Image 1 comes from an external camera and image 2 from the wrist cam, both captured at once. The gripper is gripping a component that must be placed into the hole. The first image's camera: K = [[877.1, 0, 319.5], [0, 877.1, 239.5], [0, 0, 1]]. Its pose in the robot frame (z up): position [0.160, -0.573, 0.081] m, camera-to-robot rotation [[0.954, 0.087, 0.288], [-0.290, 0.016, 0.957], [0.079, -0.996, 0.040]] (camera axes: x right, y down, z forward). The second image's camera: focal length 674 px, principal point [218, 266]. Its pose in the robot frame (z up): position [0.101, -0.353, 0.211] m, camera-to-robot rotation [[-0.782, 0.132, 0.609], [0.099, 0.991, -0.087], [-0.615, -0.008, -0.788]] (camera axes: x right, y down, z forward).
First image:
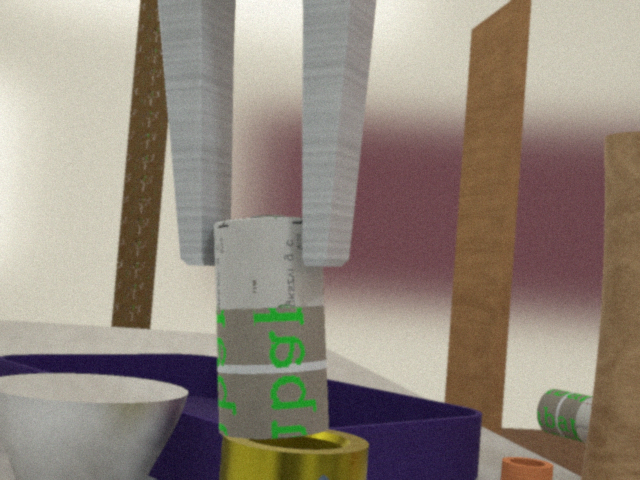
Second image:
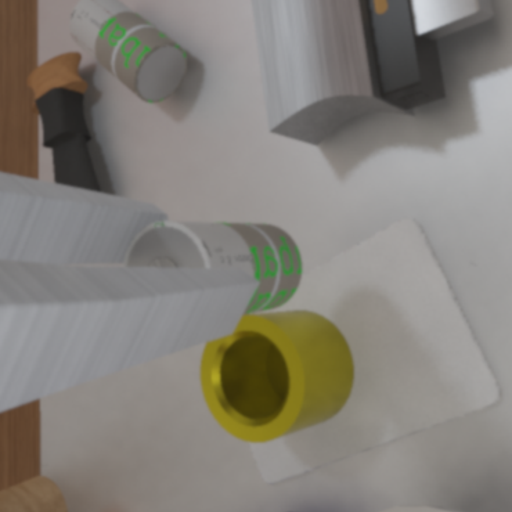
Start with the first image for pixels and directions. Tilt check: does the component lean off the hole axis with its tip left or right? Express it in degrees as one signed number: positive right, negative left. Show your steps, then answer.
Tip at [274, 431]
50 mm back along its center line: [267, 222]
If it were straight, that would be at [291, 222]
The difference has a component of 23.3 px left
At about 4.15 px/mm, that's 23.3 / 4.15 = 5.6 mm
Its tail end leans asin(5.6 / 50) = 6° that way, so its tip points right
Final answer: 6

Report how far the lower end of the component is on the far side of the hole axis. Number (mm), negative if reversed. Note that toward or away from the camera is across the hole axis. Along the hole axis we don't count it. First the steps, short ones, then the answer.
The first image: tip at [274, 431], hole at [296, 438]
The second image: tip at [263, 266], hole at [249, 378]
Let g be the gap along the axis, d the offset away from the first image's camera, and s the offset to the right in the first image
s ≈ -5.7 mm
In the first image it looks 1.3 mm out along the axis: 0.98 g + 0.18 d = 1.3
In the second image it looks -31.4 mm across the axis (down is positive): 0.92 d - 0.4 s = -31.4
Solving: g = 8.1 mm, d = -36.6 mm
Final answer: -36.6

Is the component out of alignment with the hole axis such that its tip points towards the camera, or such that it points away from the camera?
towards
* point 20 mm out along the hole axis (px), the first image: [301, 366]
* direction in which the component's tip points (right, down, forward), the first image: [0.03, 1.00, -0.07]
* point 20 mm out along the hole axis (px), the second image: [210, 386]
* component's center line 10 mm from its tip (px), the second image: [247, 268]
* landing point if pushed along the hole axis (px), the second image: [278, 267]
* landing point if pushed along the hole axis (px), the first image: [271, 465]

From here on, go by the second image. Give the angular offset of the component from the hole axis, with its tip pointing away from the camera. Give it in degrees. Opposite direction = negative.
6

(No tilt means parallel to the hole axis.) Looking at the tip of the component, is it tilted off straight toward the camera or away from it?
Away
